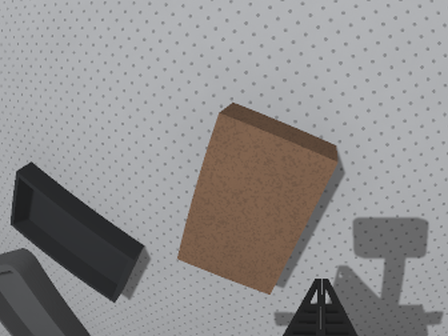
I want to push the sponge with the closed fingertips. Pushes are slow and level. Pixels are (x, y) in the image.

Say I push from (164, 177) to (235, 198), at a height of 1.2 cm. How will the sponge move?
It slides along with almost no turn.
